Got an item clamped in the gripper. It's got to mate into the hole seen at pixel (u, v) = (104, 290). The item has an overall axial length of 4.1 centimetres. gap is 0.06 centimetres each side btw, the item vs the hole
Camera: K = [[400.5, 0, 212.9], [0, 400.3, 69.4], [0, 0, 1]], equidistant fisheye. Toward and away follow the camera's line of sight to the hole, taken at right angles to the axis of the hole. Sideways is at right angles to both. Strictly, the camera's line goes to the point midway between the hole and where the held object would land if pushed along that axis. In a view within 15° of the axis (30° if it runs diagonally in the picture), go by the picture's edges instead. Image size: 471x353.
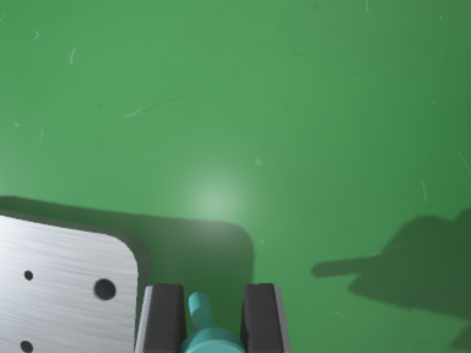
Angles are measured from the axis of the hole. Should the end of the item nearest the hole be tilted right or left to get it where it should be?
right

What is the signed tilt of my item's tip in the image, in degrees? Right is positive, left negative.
-8°

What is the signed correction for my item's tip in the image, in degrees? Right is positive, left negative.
8°

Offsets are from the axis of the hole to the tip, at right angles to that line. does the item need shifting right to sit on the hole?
no

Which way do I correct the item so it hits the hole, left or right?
left

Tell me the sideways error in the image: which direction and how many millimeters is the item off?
Right, 23.2 mm
